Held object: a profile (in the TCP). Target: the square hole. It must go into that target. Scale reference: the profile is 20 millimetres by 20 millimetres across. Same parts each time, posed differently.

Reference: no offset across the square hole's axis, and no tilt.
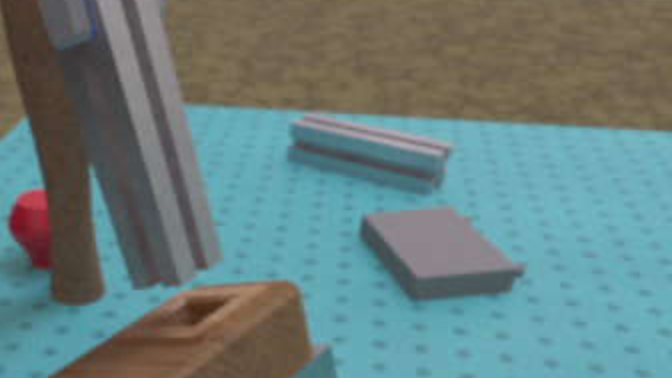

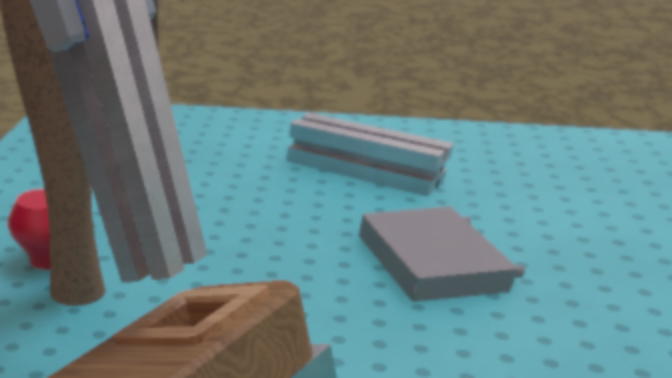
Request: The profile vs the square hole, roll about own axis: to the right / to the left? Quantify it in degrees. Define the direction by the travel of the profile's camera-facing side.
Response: Right, 4°

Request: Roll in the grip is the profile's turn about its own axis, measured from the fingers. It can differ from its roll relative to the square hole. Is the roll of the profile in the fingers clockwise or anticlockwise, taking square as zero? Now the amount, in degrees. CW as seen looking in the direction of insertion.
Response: Anticlockwise, 4°

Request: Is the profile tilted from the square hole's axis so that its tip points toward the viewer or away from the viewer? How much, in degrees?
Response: 0°
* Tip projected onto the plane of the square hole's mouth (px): (175, 305)

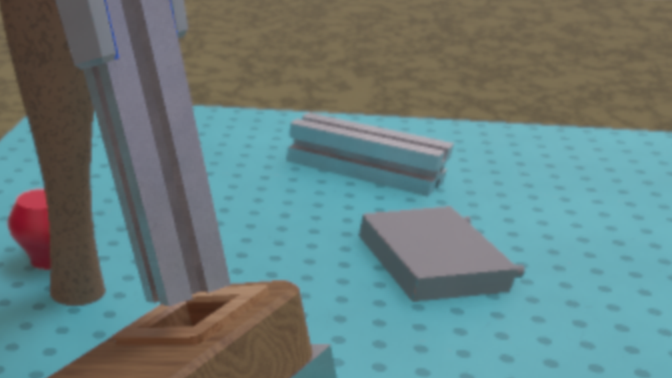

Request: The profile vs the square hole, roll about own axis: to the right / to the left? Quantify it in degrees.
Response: Left, 25°

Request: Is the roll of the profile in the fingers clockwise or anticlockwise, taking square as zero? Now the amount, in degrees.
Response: Clockwise, 32°

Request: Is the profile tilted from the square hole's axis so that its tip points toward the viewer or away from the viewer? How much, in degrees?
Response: Toward, 5°
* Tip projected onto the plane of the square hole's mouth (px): (192, 312)
